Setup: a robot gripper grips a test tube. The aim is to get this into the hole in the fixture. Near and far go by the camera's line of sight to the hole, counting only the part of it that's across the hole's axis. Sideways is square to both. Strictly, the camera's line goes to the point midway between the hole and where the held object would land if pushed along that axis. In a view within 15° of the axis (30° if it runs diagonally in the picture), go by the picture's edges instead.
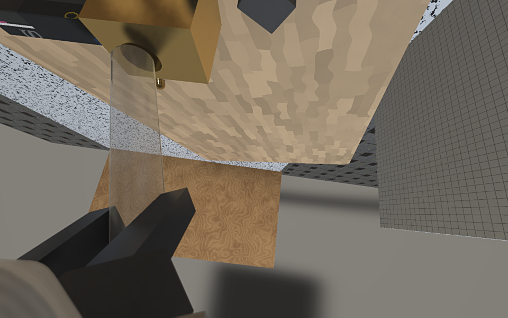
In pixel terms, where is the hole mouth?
(141, 58)

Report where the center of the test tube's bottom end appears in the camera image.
(133, 60)

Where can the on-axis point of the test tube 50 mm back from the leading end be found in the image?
(136, 137)

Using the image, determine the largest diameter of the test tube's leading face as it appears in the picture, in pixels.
41 px

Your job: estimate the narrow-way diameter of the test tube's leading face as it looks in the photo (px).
25 px

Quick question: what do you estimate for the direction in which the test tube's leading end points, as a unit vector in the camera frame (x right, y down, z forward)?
[-0.22, -0.92, 0.31]

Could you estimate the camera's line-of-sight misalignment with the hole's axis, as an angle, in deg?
56 degrees

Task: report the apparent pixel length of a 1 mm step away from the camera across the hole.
0.9

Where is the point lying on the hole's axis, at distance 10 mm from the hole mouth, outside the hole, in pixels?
(137, 72)

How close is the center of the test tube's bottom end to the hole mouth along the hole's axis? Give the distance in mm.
6.3 mm

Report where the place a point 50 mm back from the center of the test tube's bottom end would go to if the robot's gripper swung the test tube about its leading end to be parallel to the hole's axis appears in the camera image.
(104, 140)

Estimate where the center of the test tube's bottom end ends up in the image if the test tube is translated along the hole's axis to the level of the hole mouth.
(136, 51)

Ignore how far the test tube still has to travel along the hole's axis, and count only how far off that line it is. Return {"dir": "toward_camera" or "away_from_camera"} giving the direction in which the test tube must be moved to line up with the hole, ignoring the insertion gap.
{"dir": "away_from_camera"}

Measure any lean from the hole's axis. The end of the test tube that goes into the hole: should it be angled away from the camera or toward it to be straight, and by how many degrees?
Toward the camera, 15°

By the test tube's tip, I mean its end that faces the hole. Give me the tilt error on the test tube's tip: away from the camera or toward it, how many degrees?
Away from the camera, 15°

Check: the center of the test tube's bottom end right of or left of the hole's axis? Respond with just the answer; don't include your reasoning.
left

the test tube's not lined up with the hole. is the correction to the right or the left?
to the right

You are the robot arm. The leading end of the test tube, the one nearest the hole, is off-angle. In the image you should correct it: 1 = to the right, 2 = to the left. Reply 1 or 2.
1

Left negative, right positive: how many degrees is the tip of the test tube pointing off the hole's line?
-14°
